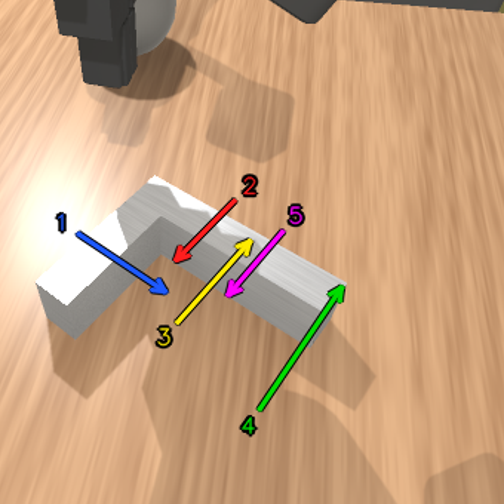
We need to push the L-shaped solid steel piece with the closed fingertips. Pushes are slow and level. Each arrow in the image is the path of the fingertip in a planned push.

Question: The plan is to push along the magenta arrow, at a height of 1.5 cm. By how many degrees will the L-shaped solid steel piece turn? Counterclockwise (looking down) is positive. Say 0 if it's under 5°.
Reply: -33
